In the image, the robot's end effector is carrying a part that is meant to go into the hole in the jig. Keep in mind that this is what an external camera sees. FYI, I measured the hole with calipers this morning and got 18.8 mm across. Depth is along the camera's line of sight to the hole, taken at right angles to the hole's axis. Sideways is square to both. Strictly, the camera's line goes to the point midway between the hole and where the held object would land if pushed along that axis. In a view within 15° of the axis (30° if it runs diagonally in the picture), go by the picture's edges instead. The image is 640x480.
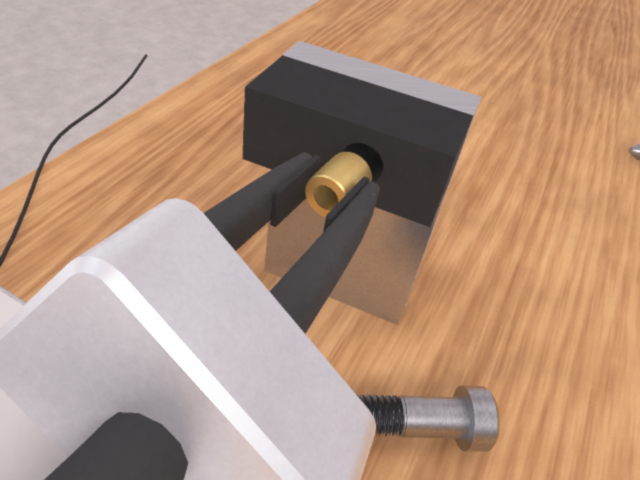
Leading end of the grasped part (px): (350,173)
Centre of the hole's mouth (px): (361,163)
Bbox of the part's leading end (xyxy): [330, 151, 371, 193]
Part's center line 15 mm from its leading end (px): (332,191)
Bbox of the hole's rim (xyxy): [339, 142, 383, 183]
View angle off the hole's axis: 37 degrees
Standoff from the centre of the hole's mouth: 9 mm
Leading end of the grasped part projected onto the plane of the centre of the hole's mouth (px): (358,162)

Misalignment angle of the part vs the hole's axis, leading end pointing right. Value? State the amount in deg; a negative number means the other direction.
7

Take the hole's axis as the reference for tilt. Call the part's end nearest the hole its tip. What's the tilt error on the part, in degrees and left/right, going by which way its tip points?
7° right
